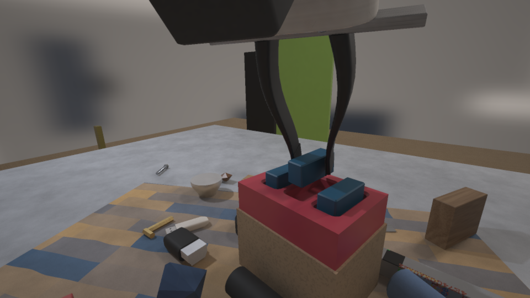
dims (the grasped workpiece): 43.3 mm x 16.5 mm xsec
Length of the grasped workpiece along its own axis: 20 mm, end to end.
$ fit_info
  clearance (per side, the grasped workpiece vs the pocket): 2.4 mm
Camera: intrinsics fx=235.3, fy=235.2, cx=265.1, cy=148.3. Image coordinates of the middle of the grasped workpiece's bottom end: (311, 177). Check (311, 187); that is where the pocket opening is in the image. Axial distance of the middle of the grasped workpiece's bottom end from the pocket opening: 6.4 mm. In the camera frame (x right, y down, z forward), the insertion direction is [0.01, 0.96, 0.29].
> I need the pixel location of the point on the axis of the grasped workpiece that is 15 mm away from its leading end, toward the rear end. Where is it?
(311, 161)

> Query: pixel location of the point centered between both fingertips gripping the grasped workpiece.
(313, 167)

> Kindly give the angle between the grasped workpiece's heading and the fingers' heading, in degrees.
19.3

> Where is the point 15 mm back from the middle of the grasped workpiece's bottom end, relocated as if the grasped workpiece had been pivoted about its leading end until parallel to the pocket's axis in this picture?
(312, 161)

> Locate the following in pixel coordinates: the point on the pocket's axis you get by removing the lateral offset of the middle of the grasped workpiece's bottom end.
(312, 180)

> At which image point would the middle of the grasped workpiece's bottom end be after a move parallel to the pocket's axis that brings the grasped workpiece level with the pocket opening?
(311, 183)

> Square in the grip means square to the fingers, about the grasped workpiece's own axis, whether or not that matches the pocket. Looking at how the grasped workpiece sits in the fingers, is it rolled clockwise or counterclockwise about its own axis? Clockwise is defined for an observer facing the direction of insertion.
Clockwise

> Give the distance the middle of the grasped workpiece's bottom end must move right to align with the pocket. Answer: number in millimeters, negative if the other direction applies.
0

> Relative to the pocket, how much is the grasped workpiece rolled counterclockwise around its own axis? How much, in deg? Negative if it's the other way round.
-3.6

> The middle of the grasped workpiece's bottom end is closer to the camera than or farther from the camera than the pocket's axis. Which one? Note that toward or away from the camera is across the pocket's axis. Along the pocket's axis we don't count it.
Farther

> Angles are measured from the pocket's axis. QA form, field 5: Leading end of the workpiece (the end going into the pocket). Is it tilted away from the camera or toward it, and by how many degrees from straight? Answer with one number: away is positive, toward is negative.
3.3°

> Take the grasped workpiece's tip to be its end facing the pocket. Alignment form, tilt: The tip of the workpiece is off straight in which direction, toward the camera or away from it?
The tip is off straight by 3.3° away from the camera.

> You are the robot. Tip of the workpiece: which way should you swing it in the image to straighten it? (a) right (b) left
b
